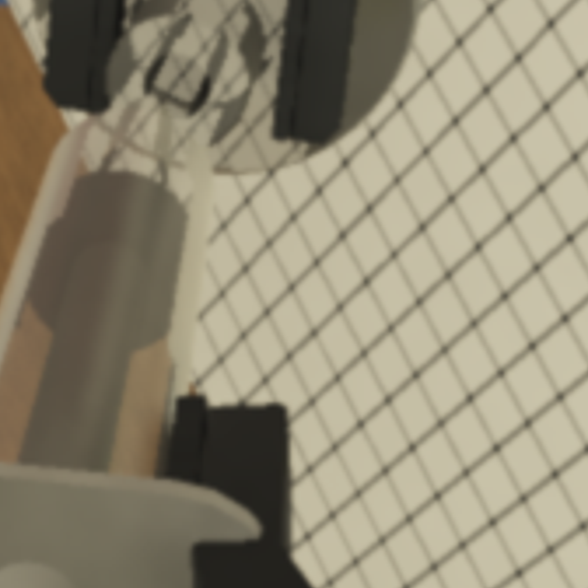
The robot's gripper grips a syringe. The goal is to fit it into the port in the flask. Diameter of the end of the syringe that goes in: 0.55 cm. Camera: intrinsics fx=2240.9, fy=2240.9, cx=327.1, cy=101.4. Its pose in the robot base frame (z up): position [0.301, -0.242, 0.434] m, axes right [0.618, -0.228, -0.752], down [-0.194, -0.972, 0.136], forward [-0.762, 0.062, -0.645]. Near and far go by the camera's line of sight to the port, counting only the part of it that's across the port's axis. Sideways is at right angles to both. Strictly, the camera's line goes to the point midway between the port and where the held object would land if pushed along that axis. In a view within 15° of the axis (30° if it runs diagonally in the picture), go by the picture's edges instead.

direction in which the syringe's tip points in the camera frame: [0.00, -0.30, 0.95]
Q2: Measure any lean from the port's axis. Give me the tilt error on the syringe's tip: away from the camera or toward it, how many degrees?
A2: Away from the camera, 2.1°
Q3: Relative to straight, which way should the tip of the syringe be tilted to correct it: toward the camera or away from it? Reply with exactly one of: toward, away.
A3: toward
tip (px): (146, 122)
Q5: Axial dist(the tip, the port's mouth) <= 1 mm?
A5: no
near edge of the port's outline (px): (191, 57)
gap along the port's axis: 10.1 mm
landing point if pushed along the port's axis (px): (163, 87)
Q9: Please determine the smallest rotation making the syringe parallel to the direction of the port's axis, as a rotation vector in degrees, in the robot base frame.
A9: [-2, -4, 0]
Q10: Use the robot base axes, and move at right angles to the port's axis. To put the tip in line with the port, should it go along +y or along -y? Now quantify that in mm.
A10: 0.2 mm -y
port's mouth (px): (176, 86)
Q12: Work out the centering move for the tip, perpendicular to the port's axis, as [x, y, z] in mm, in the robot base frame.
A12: [0.8, -0.2, -0.8]
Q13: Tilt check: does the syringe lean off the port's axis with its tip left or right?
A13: left
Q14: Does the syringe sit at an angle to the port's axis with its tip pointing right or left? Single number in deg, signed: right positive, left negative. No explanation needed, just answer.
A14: -4.1
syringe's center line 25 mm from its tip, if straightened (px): (94, 226)
